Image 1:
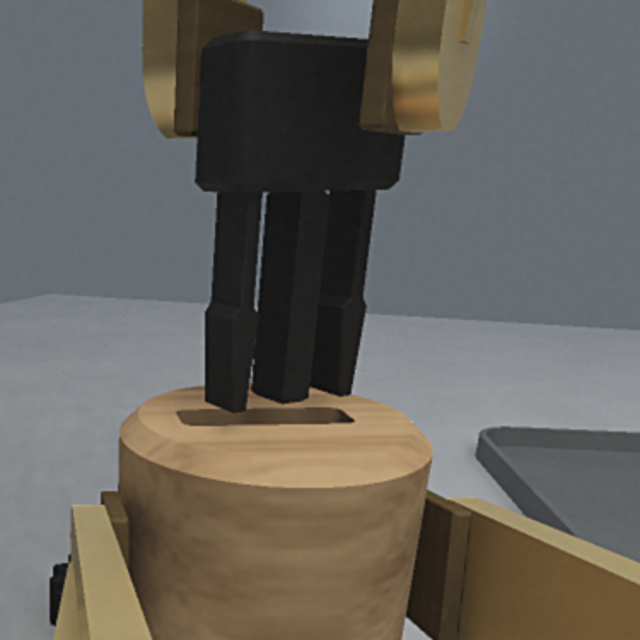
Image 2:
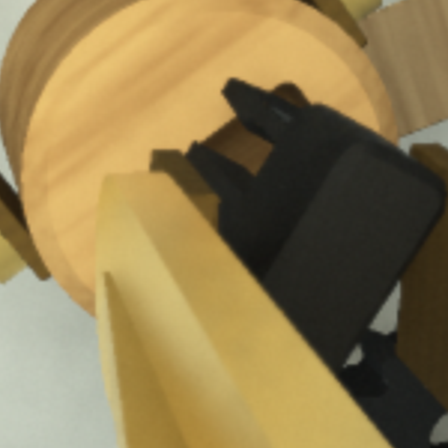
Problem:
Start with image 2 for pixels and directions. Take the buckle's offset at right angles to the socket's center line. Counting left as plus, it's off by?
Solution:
2 mm
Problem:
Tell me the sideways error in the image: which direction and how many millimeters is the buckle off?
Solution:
Left, 2 mm
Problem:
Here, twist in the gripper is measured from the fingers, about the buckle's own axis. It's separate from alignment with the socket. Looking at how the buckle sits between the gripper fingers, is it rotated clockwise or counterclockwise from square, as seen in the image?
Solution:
Clockwise
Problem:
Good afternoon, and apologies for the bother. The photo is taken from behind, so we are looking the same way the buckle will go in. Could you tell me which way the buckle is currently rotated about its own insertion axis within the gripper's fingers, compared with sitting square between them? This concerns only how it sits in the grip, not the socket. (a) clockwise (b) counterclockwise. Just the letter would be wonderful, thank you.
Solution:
a
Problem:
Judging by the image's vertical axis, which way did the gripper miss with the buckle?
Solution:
Up
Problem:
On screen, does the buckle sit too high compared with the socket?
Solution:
Yes
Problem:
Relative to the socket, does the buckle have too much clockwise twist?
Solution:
No.
